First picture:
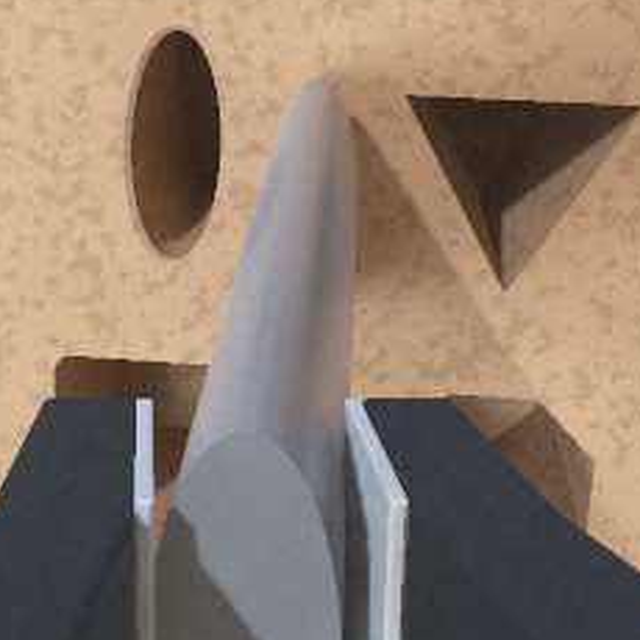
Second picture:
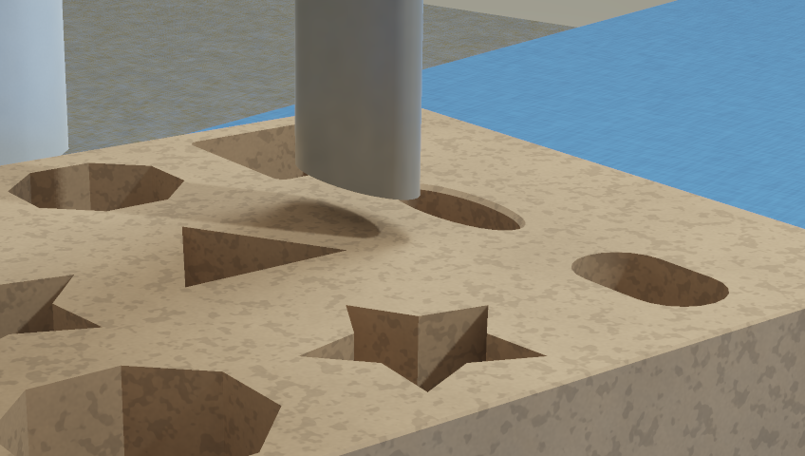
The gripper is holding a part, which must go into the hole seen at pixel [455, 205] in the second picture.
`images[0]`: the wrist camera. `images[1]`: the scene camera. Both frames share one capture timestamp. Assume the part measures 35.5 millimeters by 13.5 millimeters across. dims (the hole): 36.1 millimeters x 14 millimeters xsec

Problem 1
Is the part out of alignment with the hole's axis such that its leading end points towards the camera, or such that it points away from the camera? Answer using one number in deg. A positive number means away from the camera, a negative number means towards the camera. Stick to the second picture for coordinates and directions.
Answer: 0

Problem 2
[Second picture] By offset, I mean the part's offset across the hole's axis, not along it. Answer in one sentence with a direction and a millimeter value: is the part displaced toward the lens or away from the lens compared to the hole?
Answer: It is displaced 10 mm toward the lens.

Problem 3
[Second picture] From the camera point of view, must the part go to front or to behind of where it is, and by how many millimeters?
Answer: To behind, 10 mm
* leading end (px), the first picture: (311, 199)
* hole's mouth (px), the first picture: (174, 148)
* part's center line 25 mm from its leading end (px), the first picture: (304, 246)
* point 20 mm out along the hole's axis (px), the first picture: (157, 179)
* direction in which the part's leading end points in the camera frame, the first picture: [0.14, -0.32, 0.94]
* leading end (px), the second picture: (355, 177)
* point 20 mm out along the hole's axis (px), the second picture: (457, 109)
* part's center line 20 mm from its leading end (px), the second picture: (356, 77)
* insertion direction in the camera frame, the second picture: [-0.01, 0.95, 0.31]
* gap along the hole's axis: 8 mm
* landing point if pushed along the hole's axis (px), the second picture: (355, 218)
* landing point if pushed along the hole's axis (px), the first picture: (313, 185)
